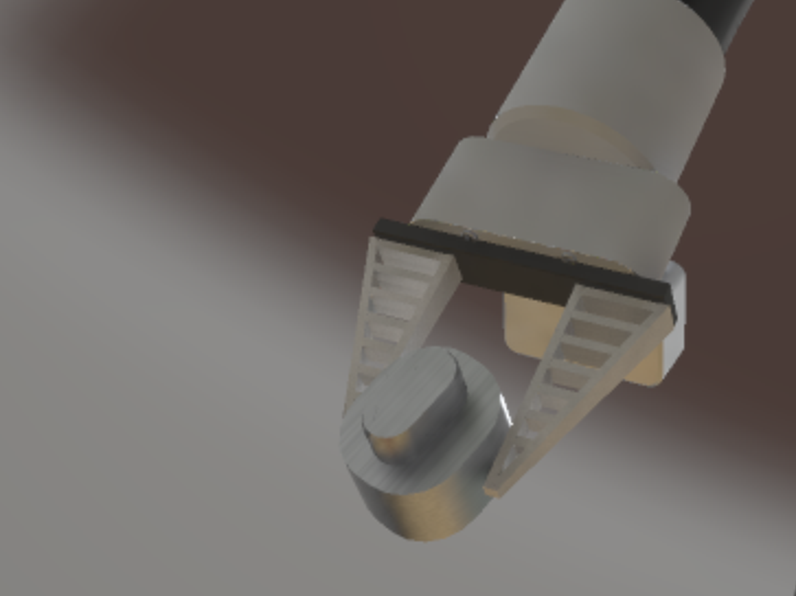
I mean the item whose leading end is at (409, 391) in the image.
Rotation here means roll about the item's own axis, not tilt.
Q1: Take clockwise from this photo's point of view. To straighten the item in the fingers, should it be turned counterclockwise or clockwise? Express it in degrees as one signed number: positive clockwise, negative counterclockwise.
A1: -17
